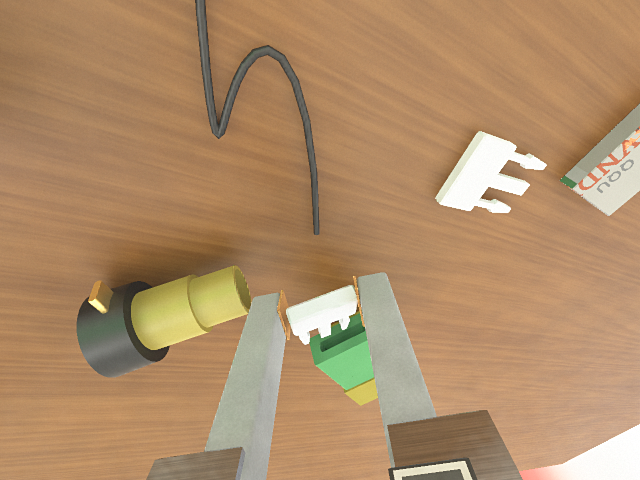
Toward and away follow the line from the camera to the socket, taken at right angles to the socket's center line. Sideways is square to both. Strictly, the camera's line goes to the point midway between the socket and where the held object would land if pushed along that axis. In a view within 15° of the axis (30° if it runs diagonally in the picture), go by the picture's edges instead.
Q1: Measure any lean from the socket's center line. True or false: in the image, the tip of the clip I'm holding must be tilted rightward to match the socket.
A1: True
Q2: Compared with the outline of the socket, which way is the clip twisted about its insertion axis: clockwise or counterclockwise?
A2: It's twisted counterclockwise.
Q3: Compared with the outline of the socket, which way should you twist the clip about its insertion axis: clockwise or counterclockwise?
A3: Twist it clockwise.
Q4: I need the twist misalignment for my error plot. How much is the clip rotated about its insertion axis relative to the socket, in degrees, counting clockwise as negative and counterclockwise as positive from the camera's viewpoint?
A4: 3°
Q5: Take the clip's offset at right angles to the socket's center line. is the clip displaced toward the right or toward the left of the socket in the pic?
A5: toward the left
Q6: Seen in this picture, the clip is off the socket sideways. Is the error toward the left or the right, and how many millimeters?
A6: Toward the left, 5.8 mm
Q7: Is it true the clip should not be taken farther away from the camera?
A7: Yes
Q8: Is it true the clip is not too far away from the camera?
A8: No
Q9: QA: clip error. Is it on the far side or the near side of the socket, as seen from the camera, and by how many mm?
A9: Far side, 7.2 mm
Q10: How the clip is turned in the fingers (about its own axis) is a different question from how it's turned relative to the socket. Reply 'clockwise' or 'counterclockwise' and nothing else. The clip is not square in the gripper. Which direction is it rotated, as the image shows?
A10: counterclockwise
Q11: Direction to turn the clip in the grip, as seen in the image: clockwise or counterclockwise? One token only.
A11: clockwise
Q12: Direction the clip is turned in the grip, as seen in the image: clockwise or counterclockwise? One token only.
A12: counterclockwise
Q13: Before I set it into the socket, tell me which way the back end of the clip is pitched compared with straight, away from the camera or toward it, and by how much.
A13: Toward the camera by 25°
